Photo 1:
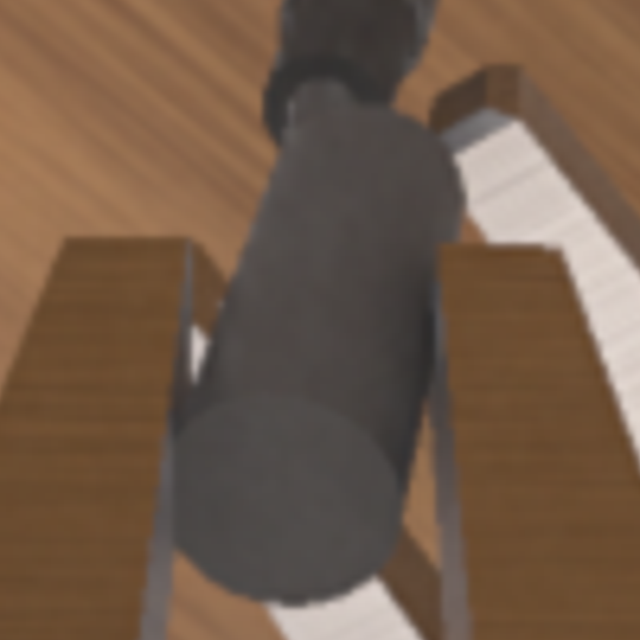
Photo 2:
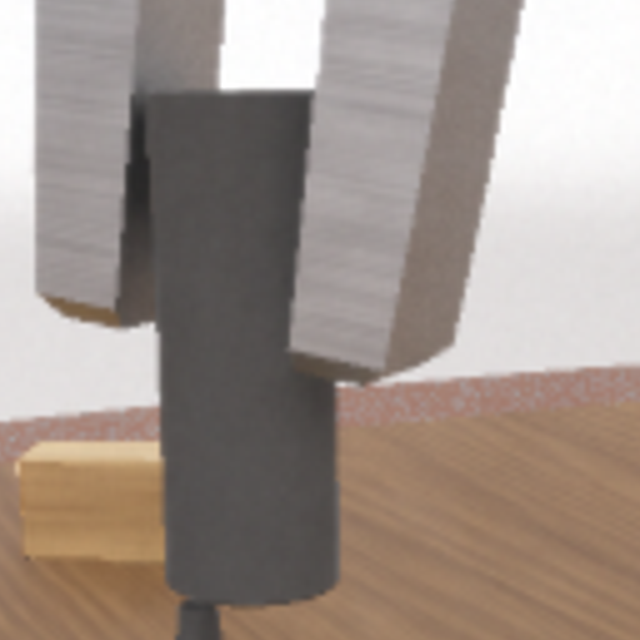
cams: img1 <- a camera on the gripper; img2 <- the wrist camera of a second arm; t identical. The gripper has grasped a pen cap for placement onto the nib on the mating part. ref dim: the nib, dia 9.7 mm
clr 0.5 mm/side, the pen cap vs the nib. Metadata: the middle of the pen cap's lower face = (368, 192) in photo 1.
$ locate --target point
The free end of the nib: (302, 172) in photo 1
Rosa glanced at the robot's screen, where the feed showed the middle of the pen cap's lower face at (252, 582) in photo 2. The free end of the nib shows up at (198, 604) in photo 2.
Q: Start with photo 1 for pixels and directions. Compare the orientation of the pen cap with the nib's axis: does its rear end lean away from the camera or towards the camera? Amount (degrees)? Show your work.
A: If it were straight, the pen cap would be seen about 27° from end-on
It's seen about 27° from end-on
Its rear end leans 27 - 27 = 0°
Answer: 0°

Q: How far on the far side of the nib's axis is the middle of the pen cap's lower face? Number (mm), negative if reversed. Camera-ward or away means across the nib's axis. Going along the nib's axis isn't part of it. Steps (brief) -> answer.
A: Photo 1: leading end at (368, 192), nib at (302, 172)
Photo 2: leading end at (252, 582), nib at (198, 604)
Let g be the gap along the axis, d the offset away from photo 1's camera, and s the offset to the right in photo 1
s ≈ 4.4 mm
In photo 1 it looks -0.2 mm out along the axis: 0.46 g + 0.89 d - 0.03 s = -0.2
In photo 2 it looks 1.5 mm out along the axis: 0.95 g - 0.21 d - 0.22 s = 1.5
Solving: g = 2.3 mm, d = -1.3 mm
Answer: -1.3
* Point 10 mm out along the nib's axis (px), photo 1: (277, 243)
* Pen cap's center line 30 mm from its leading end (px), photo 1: (296, 445)
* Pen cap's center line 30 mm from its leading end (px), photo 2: (241, 168)
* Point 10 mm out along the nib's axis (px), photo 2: (194, 474)
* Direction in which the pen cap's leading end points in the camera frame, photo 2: [0.05, 0.93, 0.37]
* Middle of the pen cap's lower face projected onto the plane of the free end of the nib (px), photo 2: (253, 612)
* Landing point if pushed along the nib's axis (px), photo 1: (373, 176)

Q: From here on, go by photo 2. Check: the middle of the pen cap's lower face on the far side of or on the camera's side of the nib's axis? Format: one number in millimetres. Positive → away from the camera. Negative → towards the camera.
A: -2.2
